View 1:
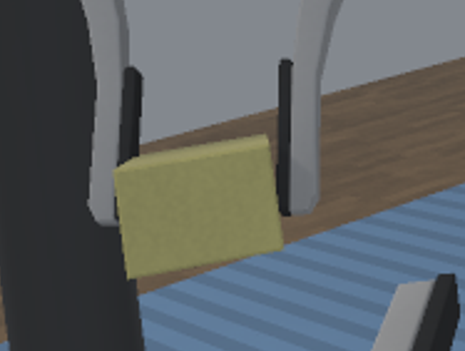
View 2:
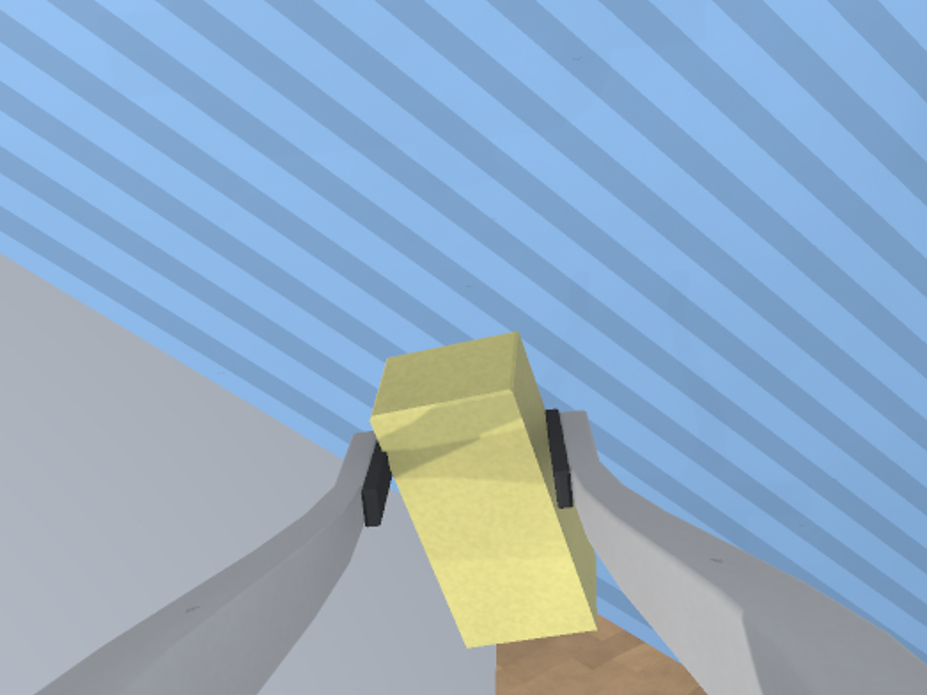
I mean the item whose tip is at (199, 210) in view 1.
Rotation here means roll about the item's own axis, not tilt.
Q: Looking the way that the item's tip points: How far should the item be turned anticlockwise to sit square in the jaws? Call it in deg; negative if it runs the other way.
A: +6
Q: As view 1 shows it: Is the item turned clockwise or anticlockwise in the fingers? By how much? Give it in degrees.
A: 6° anticlockwise
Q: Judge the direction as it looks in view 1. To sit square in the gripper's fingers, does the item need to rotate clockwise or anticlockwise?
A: clockwise
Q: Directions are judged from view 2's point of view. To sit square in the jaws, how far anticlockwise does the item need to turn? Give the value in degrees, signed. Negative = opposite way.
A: +6
